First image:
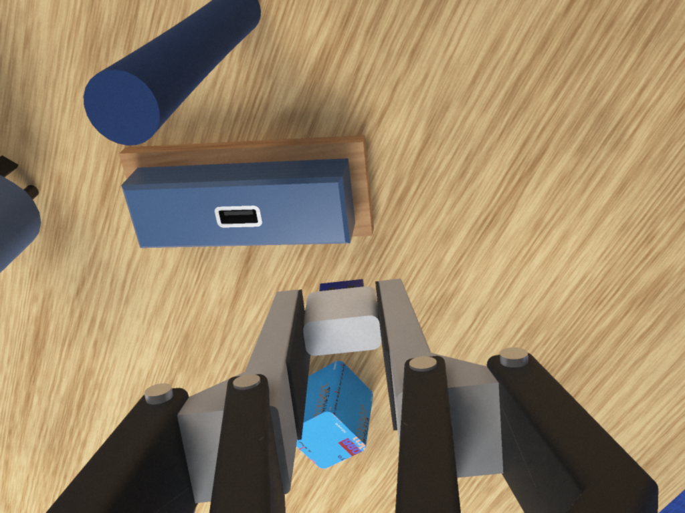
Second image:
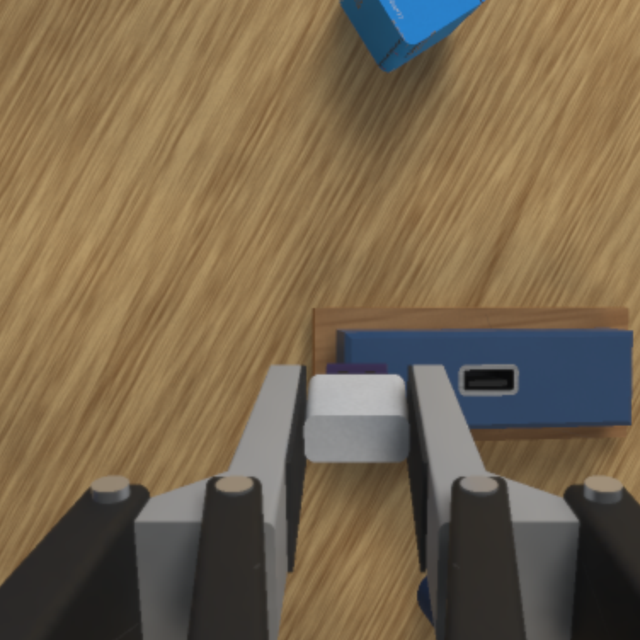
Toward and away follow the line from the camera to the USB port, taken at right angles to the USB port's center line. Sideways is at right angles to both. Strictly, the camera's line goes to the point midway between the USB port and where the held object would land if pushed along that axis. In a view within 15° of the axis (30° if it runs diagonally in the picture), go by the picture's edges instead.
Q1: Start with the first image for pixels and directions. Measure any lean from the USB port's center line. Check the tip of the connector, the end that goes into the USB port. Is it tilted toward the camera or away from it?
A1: Away from it

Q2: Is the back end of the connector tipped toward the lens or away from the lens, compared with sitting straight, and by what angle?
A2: Toward the lens, 17°

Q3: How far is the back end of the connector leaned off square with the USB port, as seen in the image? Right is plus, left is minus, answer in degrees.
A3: 2°

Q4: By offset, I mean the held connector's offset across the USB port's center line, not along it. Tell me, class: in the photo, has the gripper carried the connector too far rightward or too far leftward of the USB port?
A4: It has carried it too far rightward.

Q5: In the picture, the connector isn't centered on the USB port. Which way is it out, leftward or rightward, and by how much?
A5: Rightward, 36.4 mm

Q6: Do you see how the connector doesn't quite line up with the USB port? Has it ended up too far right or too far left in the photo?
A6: It's ended up too far right.
